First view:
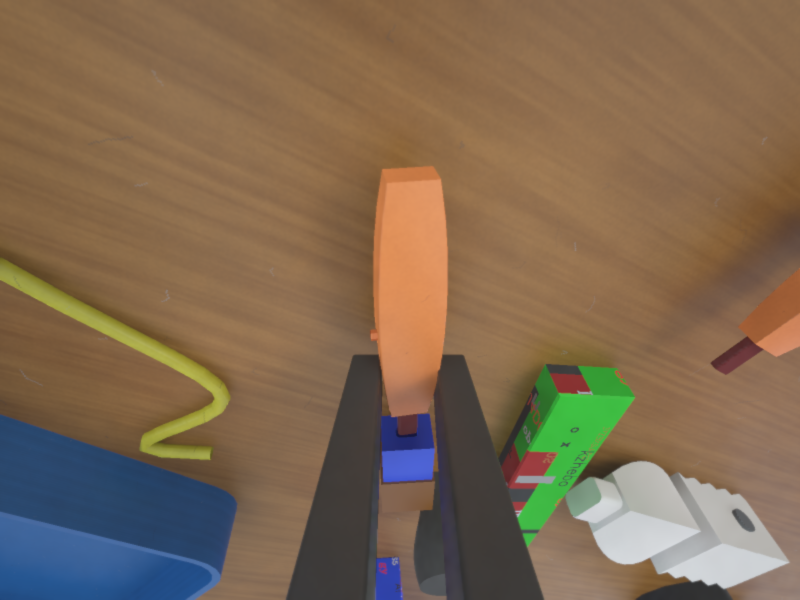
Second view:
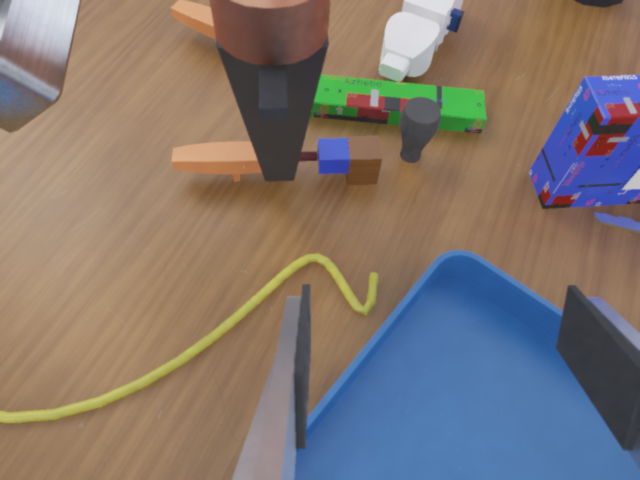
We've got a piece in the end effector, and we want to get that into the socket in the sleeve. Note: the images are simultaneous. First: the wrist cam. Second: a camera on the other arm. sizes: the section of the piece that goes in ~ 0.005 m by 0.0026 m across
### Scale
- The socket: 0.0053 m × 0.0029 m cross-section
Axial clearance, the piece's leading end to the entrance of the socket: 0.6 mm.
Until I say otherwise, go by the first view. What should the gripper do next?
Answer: Turn the piece 6 deg clockwise, as seen from its rear end. Then guide it straight in.

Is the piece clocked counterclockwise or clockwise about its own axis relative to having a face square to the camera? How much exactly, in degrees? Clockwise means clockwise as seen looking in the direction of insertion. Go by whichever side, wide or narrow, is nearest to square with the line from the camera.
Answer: Counterclockwise, 11 deg

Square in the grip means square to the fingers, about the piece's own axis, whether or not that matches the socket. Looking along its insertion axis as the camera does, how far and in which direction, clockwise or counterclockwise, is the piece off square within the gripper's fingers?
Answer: It's 9° counterclockwise off square in the fingers.

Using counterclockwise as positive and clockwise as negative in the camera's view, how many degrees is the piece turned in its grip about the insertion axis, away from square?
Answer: +9°
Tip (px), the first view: (407, 430)
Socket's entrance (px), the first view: (406, 431)
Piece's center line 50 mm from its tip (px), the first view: (409, 271)
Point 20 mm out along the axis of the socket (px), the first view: (407, 380)
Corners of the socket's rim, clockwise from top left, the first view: (396, 427), (416, 426), (417, 435), (396, 437)
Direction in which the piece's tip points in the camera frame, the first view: [0.00, 0.79, 0.61]
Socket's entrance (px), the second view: (318, 156)
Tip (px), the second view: (317, 156)
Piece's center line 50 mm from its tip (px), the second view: (213, 158)
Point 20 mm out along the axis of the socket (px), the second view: (277, 157)
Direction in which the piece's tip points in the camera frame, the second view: [1.00, -0.03, 0.07]
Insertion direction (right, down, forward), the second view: [1.00, -0.03, 0.07]
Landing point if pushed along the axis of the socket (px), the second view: (318, 156)
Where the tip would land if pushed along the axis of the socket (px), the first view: (407, 431)
